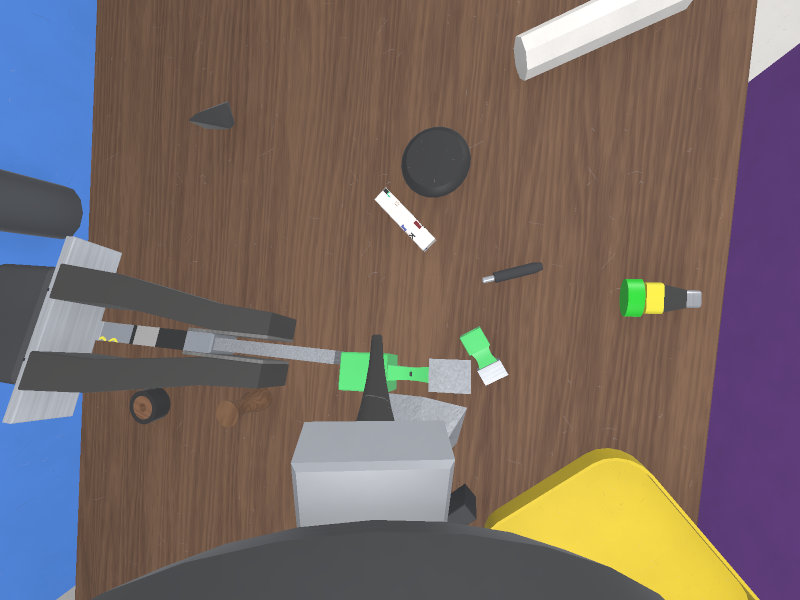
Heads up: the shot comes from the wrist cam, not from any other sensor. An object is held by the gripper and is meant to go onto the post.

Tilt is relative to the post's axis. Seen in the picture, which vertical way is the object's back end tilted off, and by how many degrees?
Up, 4°
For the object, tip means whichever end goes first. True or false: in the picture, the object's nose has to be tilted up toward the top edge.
True
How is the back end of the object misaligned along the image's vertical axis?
Tilted up
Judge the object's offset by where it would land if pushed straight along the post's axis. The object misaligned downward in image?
Yes
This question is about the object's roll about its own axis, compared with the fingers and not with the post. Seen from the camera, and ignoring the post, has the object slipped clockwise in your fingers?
Yes
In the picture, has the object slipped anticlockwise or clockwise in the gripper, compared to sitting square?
clockwise
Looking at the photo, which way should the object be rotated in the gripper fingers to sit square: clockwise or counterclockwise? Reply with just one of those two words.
counterclockwise
